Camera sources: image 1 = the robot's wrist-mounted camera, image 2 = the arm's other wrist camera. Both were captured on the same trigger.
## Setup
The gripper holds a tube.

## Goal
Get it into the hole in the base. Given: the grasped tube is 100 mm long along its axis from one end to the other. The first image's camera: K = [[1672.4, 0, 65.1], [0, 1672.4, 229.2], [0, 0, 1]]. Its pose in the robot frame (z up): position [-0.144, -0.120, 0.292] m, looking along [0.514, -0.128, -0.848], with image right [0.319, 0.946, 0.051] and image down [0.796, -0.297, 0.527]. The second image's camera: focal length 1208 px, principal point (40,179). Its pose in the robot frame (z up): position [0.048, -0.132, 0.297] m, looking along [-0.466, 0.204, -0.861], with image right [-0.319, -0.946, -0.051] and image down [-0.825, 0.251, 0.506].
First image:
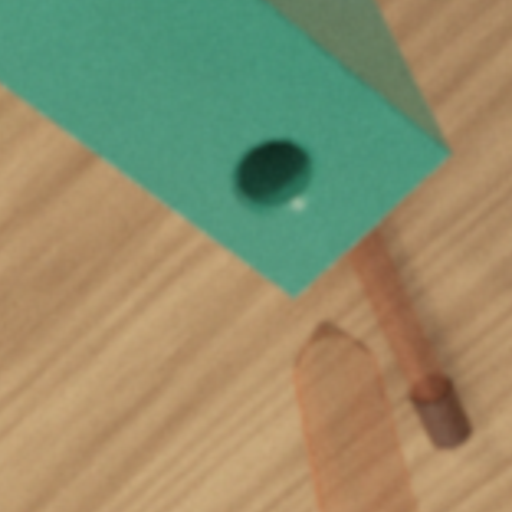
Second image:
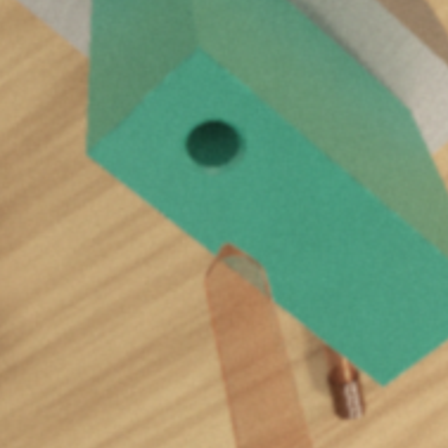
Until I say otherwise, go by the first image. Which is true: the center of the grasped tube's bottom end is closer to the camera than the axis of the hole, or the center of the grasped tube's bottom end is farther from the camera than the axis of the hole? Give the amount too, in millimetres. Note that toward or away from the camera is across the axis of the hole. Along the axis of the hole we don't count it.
Farther, 0.2 mm
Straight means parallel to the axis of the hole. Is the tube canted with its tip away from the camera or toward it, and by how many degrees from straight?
Tip away from the camera, 2°
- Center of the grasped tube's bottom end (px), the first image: (325,328)
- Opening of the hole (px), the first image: (276,177)
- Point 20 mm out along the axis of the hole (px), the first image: (307,275)
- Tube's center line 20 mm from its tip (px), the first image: (355,457)
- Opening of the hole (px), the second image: (213,146)
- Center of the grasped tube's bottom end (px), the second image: (227,249)
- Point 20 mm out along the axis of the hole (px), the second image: (223,214)
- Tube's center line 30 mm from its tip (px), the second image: (262,397)
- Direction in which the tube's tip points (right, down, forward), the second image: [0.00, -0.52, 0.86]
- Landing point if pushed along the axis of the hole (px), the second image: (212,145)
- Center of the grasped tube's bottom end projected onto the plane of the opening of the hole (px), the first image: (277,178)
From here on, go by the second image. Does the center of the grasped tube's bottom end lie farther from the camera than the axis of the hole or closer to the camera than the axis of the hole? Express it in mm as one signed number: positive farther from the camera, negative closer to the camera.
-0.2
